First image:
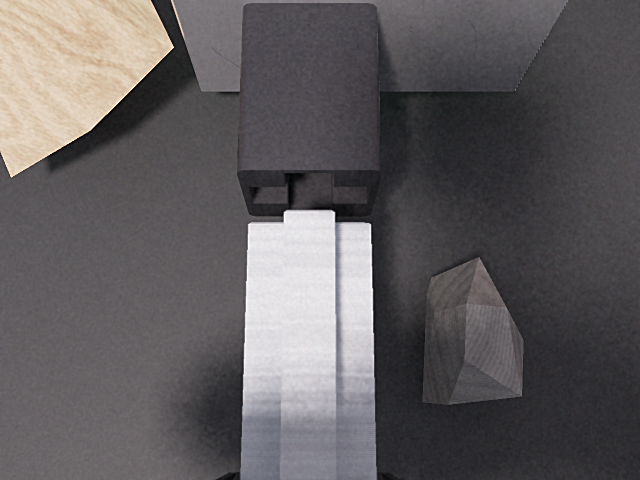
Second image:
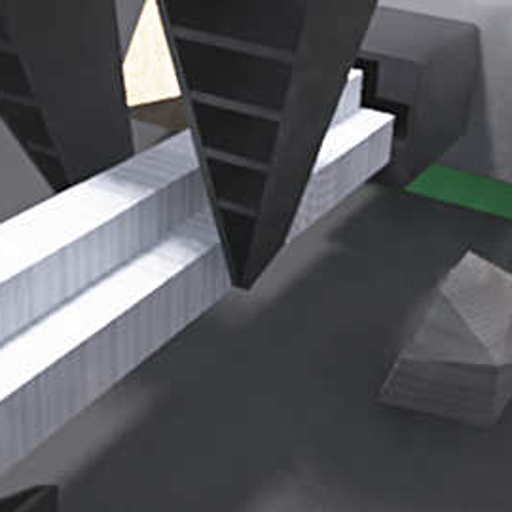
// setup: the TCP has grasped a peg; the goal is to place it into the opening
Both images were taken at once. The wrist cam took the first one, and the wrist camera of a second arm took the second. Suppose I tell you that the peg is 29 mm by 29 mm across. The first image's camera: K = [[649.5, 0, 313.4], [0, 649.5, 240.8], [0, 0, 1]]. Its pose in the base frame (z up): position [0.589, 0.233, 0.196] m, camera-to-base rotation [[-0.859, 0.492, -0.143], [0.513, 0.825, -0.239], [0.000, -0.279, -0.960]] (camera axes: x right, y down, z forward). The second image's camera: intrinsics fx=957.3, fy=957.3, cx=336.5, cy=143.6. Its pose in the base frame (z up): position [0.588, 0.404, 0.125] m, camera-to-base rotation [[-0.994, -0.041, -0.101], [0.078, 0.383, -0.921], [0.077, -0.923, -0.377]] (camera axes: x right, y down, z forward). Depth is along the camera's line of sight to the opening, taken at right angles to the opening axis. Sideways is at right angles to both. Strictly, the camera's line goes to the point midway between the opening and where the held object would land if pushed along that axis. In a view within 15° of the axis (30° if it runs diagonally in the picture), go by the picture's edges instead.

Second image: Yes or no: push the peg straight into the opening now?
Yes. It's lined up and straight, so push it straight in.
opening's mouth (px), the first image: [309, 195]
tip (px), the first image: [309, 228]
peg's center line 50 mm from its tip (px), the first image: [308, 441]
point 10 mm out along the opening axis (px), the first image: [309, 233]
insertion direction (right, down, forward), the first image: [0.00, -0.96, 0.28]
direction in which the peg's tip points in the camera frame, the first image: [0.00, -0.96, 0.28]
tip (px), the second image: [336, 124]
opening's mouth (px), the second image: [352, 113]
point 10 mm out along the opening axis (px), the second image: [334, 125]
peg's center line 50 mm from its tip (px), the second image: [222, 199]
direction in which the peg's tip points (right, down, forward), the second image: [0.45, -0.31, 0.84]
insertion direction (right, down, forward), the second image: [0.44, -0.31, 0.84]
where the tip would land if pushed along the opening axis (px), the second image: [352, 113]
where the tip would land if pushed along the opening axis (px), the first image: [309, 195]
